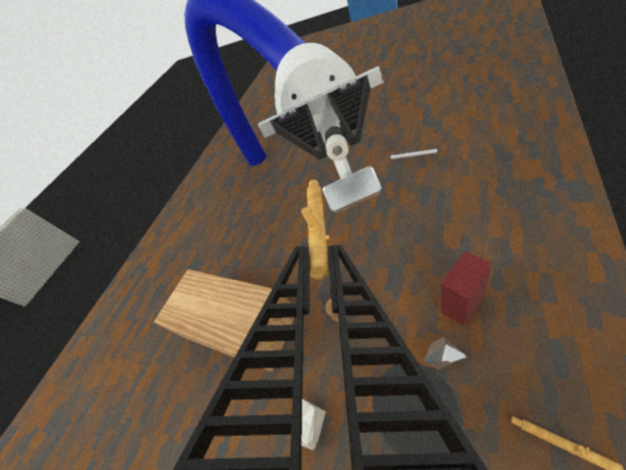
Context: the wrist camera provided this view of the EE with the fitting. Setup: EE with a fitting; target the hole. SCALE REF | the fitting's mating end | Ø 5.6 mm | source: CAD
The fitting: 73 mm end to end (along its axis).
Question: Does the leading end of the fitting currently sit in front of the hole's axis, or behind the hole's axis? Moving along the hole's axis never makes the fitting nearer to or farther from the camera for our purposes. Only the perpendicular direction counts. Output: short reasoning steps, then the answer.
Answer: Tip at (313, 183), hole at (337, 151)
Gap along the axis ≈ 1.6 mm
Pushed straight in, it lands at (313, 182)
Its miss has a component of 28.1 px away from the viewer
Scale that way ≈ 1.56 px/mm
Offset = 28.1 / 1.56 = 18.0 mm
=> behind
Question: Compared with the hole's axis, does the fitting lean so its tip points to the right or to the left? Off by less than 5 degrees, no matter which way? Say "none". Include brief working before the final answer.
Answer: Tip at (313, 183)
50 mm back along its center line: (317, 237)
If it were straight, that would be at (315, 237)
The difference has a component of 1.8 px to the right
At about 2.12 px/mm, that's 1.8 / 2.12 = 0.8 mm
Its rear end leans asin(0.8 / 50) = 1° that way, so its tip points to the left
=> none
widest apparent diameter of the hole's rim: 10 px
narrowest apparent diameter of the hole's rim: 10 px
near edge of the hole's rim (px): (337, 146)
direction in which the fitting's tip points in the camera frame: [-0.03, -0.64, 0.77]
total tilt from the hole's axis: 1 degree
